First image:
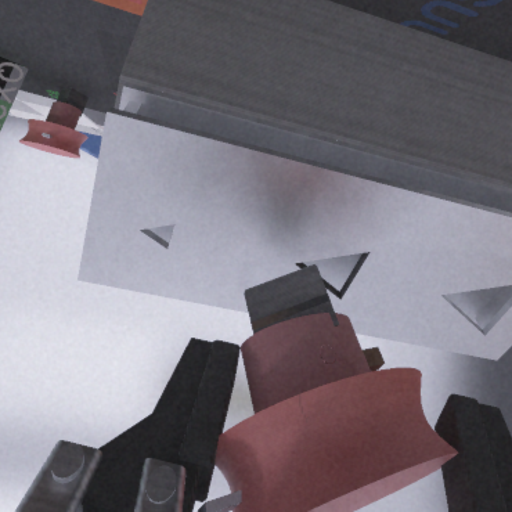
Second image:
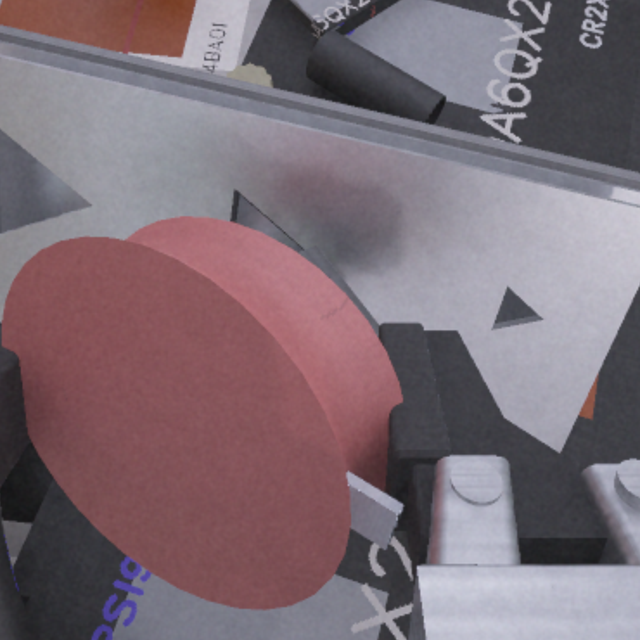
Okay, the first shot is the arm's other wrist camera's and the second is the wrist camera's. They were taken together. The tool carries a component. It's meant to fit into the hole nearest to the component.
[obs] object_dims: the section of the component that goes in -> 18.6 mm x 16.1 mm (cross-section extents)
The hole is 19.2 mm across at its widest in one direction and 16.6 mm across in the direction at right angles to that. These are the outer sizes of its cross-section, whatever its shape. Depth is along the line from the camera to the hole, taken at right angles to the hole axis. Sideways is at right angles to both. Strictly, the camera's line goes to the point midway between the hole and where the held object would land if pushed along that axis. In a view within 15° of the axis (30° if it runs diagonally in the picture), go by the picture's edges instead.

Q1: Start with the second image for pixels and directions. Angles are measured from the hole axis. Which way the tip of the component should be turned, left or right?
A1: It should be turned to the left.

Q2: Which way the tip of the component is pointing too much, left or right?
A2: It points too much to the right.

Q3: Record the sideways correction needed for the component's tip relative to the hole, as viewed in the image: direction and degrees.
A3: Left, 20°

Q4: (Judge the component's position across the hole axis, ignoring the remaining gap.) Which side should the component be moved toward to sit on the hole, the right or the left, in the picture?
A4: left

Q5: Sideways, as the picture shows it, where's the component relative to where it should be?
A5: Too far right

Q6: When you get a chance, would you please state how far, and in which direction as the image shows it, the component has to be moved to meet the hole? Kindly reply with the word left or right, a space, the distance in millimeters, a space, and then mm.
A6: left 16.5 mm

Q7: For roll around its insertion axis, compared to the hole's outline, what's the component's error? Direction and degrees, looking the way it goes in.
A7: Clockwise 2°

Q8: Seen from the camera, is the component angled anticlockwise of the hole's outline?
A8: No
